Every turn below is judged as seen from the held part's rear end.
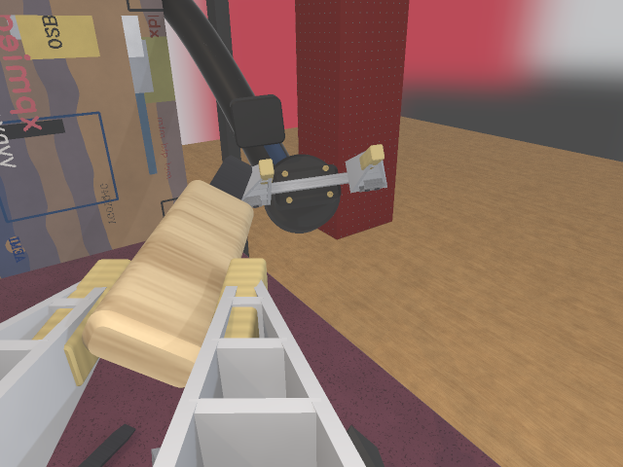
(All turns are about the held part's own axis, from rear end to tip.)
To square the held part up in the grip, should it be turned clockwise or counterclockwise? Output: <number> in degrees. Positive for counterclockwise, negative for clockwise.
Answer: 30
